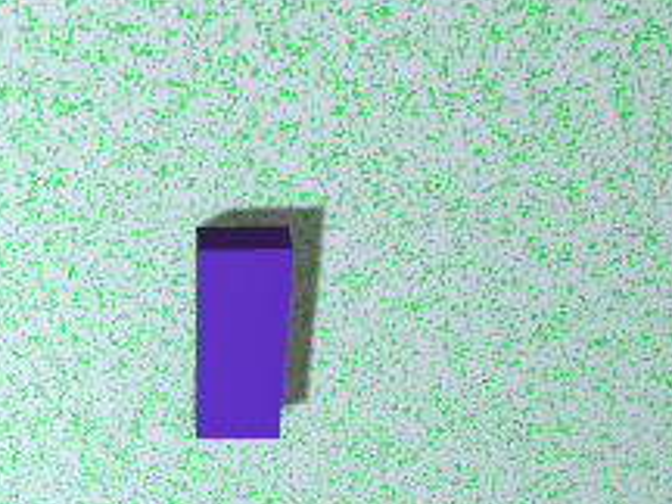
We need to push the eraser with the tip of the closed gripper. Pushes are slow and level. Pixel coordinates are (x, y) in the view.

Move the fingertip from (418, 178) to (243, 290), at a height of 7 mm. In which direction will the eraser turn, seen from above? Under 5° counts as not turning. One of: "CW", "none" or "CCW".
CCW
